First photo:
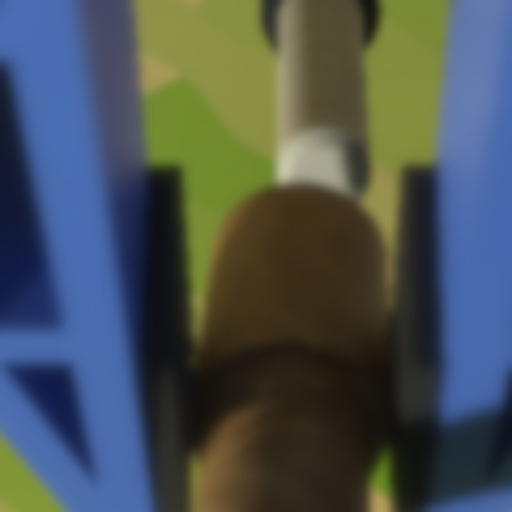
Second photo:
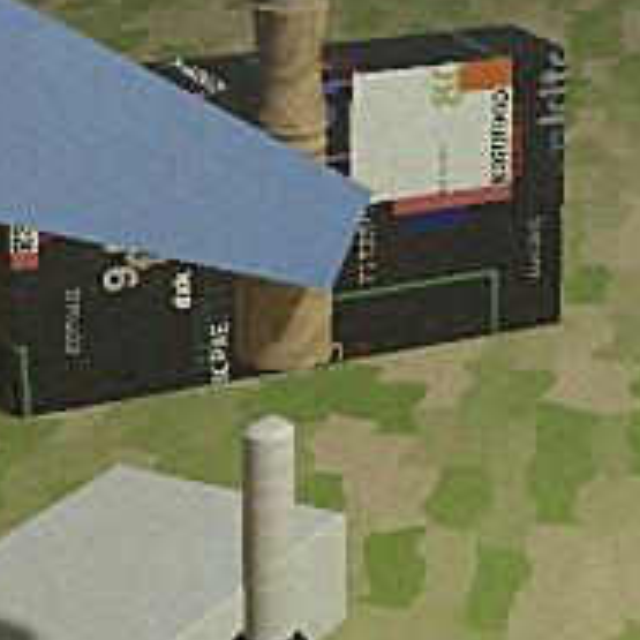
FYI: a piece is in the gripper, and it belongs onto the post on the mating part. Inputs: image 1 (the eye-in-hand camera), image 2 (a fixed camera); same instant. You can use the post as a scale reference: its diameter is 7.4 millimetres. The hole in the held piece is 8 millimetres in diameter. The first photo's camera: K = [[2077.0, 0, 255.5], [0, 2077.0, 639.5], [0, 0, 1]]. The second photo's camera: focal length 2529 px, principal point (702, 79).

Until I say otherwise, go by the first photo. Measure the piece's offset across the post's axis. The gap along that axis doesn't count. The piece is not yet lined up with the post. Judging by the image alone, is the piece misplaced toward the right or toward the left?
Toward the left
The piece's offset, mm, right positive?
-1.9 mm
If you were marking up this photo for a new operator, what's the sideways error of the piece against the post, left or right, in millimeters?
Left, 1.9 mm
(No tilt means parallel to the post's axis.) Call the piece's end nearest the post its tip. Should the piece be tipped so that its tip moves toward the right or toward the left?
Its tip should move toward the left.
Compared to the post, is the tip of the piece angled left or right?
Right.
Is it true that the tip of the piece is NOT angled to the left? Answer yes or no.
yes
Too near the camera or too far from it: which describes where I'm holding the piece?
Too far from it.
